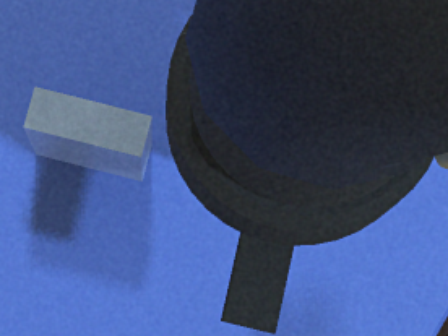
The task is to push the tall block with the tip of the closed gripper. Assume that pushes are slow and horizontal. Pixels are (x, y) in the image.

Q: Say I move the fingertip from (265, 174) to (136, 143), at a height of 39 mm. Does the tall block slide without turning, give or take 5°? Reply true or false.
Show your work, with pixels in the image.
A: In the image, it goes mostly left.
The center of mass is at (91, 136). Projected to the push's height, it's at (90, 132).
The push's line passes through the center of mass.
Pushing left, through the center of mass, slides it with almost no turn.
Answer: true
